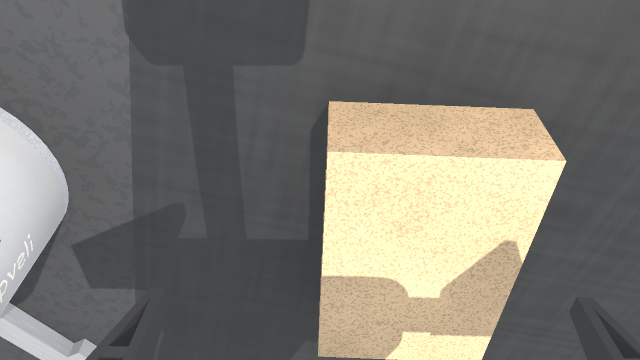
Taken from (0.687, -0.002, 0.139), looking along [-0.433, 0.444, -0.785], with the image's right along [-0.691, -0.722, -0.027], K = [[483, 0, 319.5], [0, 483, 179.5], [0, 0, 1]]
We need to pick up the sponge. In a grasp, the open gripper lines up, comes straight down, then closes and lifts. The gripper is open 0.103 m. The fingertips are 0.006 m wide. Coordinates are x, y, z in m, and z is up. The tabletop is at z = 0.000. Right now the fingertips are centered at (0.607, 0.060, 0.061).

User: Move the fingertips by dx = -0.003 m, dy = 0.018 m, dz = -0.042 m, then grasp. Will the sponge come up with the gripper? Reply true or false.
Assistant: false
